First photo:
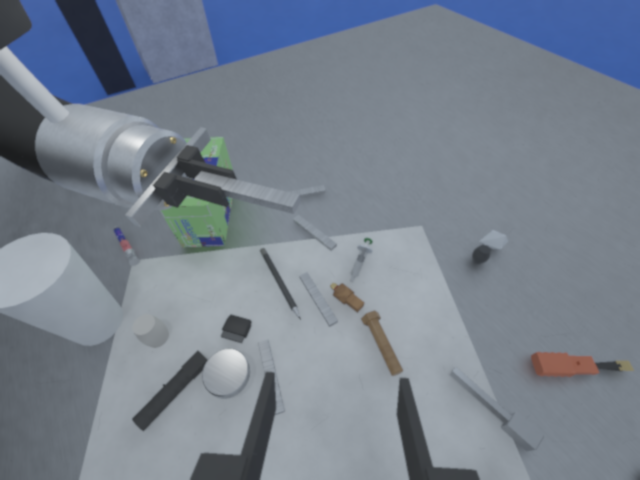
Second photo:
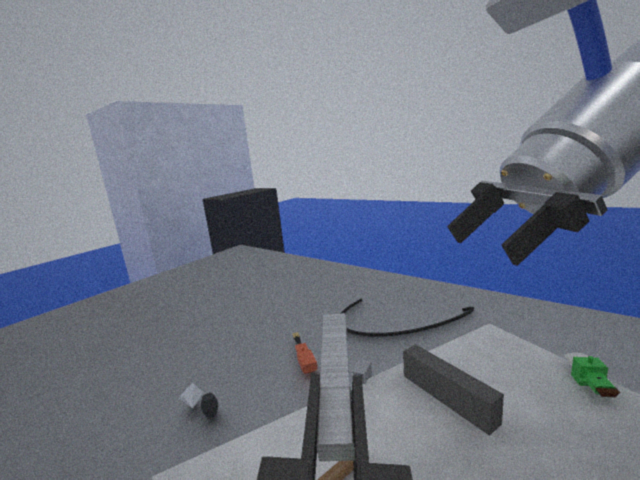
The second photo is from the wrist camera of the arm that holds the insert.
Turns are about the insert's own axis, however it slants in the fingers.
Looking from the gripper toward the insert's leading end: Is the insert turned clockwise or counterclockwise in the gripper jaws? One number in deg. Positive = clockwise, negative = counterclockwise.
-5
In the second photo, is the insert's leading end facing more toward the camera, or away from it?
away
